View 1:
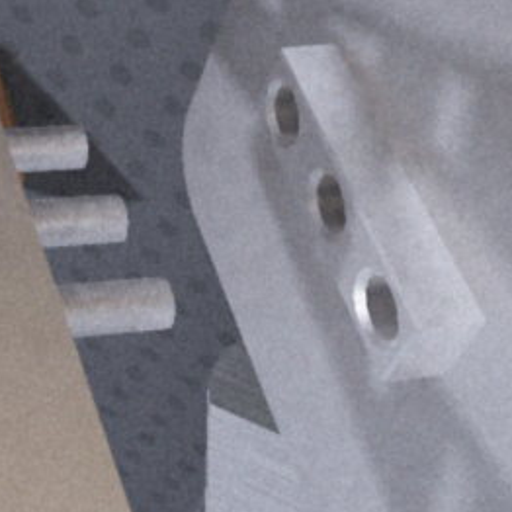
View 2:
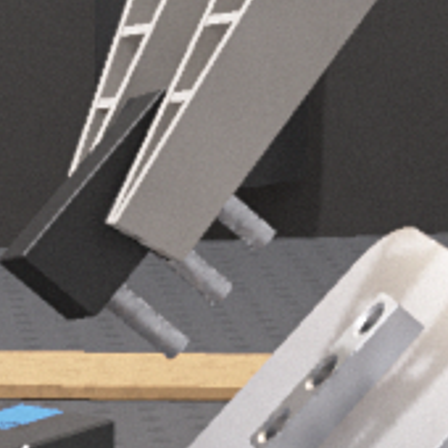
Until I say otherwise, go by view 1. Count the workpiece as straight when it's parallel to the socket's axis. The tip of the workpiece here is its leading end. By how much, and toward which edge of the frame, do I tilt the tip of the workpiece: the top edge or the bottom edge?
2° toward the top edge

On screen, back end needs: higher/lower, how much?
Lower, 2°

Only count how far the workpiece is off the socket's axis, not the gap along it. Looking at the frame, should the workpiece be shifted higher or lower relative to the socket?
Lower

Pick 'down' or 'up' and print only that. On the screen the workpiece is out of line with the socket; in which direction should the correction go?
down

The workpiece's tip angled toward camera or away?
away

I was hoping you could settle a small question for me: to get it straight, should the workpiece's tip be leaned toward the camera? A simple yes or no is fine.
Yes

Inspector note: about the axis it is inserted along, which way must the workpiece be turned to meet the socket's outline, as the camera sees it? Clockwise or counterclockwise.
clockwise

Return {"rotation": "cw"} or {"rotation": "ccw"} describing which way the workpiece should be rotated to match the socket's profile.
{"rotation": "cw"}
